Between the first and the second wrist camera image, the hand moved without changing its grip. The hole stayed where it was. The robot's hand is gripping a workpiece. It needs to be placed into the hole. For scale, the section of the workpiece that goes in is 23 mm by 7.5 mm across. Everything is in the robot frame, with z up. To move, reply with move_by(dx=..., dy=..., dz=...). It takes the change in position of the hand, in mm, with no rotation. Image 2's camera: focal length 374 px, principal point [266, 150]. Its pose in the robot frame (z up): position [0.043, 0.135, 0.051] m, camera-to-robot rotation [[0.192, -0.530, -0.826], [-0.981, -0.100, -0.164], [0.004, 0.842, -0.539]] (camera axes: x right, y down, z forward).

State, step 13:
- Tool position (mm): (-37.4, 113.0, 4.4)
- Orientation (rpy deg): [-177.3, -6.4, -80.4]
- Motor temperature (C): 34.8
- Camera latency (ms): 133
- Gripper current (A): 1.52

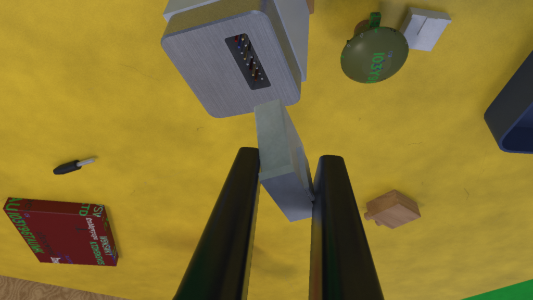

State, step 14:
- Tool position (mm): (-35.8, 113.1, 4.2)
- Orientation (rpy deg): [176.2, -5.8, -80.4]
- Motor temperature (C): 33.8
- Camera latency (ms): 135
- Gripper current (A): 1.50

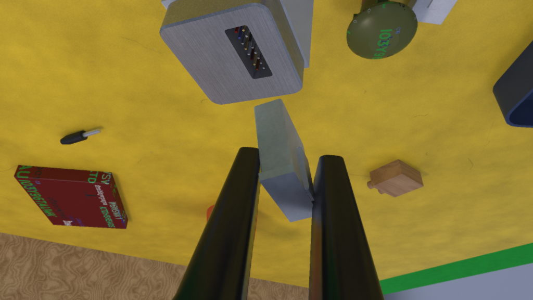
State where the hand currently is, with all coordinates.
(-35.8, 113.1, 4.2)
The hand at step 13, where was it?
(-37.4, 113.0, 4.4)
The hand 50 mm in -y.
move_by(dx=0.0, dy=-50.0, dz=0.0)
